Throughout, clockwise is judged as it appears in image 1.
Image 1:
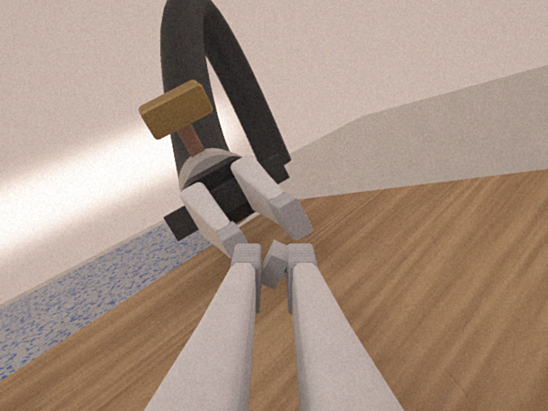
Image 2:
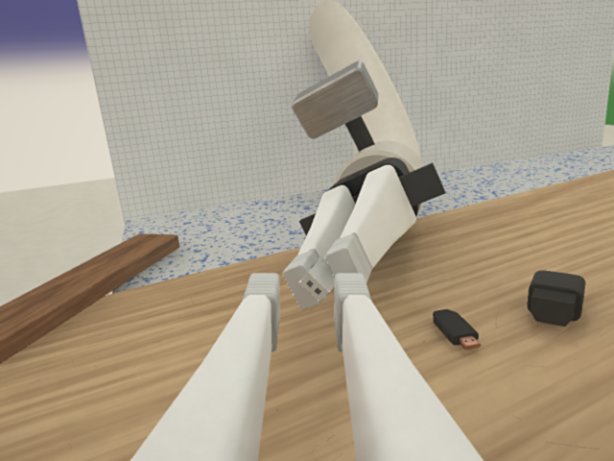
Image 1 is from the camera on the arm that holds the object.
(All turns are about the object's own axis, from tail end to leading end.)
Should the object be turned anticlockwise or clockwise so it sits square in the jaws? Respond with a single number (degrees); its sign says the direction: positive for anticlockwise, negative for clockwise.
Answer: 24
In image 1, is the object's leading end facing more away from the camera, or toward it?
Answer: Away
